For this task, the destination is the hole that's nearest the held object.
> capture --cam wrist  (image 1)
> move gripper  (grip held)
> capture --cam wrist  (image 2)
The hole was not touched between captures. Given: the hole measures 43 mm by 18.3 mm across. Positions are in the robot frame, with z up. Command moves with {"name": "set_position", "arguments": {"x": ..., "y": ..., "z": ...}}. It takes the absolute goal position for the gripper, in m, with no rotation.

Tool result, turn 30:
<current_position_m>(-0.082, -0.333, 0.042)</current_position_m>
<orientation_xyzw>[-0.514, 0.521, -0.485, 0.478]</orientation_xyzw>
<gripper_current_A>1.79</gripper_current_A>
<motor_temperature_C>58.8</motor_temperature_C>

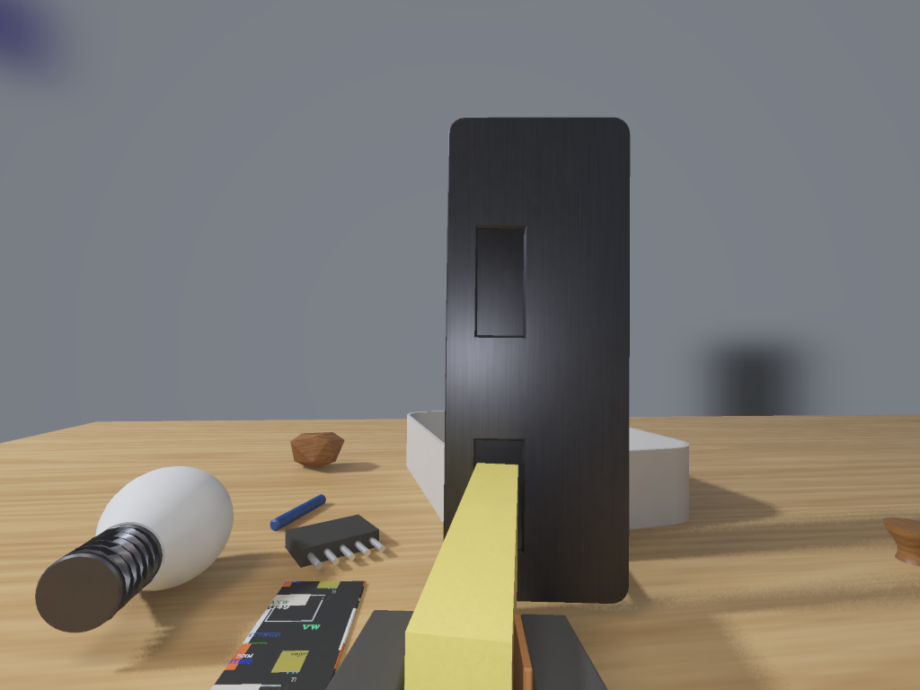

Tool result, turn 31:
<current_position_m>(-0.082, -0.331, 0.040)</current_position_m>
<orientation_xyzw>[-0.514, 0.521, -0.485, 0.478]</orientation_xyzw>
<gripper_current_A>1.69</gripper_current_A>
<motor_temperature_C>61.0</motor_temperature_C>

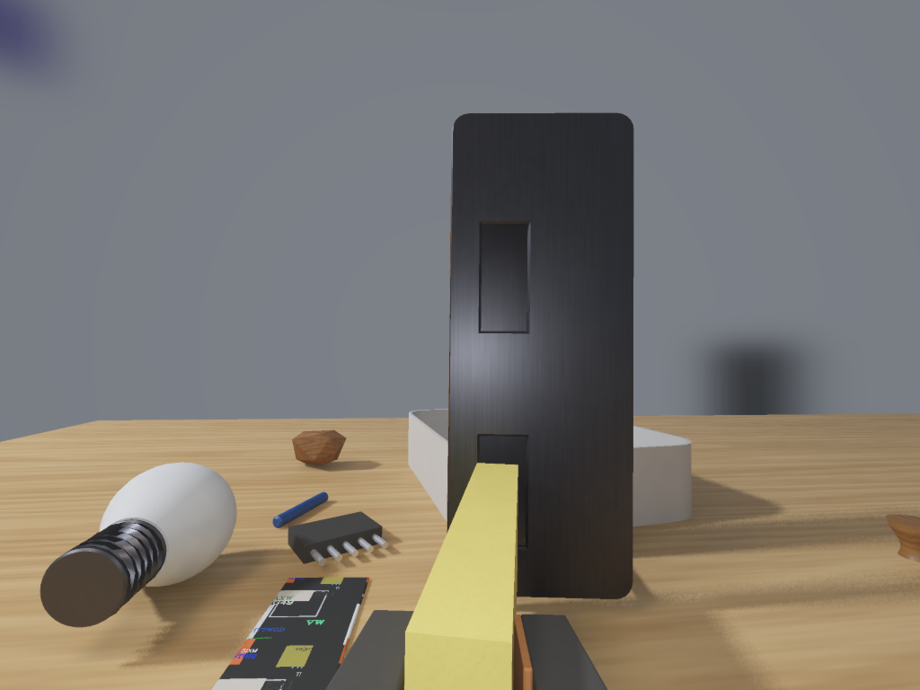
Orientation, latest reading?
[-0.514, 0.521, -0.485, 0.478]
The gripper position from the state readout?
(-0.082, -0.331, 0.040)
